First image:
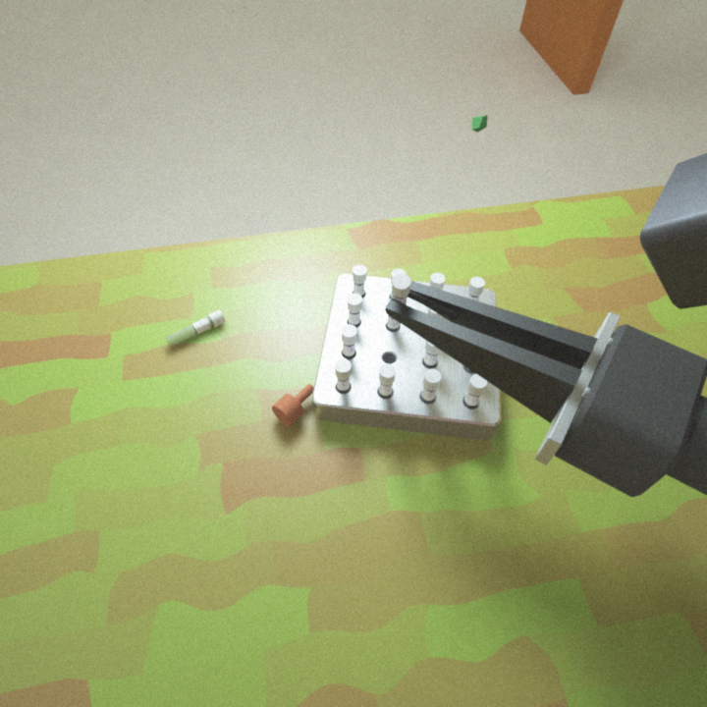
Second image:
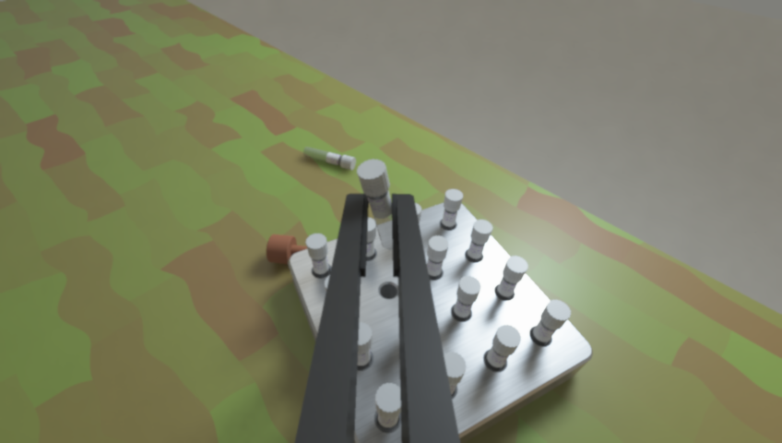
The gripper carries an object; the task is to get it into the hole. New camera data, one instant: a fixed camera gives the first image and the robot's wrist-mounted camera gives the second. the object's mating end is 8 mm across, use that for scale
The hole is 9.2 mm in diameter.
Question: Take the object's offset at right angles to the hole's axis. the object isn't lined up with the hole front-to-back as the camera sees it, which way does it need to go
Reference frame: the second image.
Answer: back, away from the camera
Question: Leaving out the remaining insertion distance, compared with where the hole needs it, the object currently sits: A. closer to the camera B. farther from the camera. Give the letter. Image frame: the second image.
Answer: A
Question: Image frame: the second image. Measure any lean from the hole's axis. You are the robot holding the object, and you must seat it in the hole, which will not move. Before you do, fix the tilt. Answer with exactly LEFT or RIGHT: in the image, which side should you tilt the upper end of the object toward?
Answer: RIGHT
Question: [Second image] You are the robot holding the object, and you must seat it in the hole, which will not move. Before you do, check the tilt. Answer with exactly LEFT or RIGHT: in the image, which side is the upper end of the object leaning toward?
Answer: LEFT
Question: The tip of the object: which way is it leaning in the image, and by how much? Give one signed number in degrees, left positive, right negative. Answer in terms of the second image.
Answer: -10.5°
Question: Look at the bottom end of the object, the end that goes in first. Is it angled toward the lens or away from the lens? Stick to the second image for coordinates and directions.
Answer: away
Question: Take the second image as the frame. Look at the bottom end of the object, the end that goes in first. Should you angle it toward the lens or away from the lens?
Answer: toward
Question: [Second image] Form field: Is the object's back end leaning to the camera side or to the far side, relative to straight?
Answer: The back end leans 4.4° to the camera side.
